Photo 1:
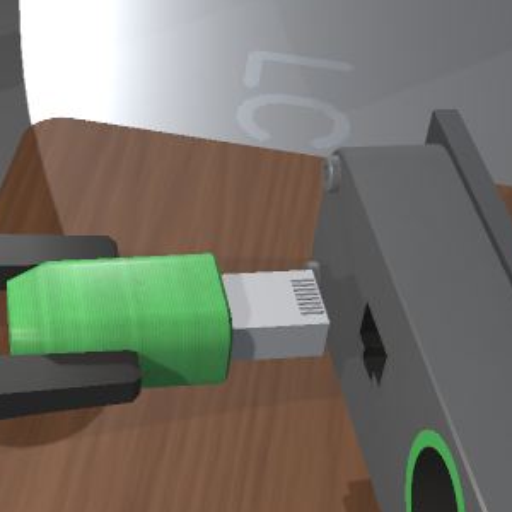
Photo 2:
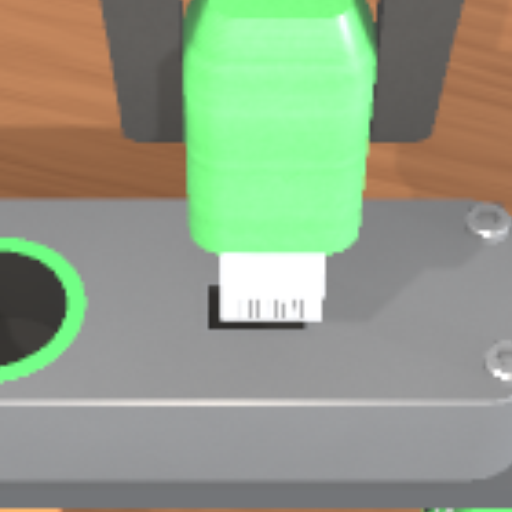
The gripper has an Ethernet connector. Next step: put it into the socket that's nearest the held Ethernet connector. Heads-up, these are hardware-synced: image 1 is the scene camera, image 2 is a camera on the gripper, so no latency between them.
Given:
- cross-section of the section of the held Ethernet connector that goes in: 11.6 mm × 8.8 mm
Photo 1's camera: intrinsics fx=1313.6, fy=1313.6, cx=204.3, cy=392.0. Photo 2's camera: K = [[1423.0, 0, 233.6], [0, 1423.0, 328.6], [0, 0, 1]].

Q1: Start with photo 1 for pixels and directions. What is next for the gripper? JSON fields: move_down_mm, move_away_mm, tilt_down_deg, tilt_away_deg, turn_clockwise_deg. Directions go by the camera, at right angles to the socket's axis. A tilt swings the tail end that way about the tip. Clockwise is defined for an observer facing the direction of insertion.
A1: {"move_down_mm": 5.3, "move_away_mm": 3.2, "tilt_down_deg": 0, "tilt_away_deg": 0, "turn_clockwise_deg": 0}
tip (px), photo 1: [318, 312]
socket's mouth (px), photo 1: [373, 344]
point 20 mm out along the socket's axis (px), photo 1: [245, 352]
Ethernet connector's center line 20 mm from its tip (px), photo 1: [186, 319]
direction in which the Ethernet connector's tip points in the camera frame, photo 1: [0.98, -0.07, 0.17]
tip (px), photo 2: [270, 298]
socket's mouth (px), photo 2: [256, 307]
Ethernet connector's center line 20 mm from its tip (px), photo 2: [274, 179]
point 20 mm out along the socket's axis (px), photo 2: [259, 197]
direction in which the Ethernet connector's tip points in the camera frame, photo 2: [0.00, 0.62, 0.79]
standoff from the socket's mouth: 9.1 mm
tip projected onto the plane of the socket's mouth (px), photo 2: [269, 345]
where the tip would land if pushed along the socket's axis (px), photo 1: [377, 308]
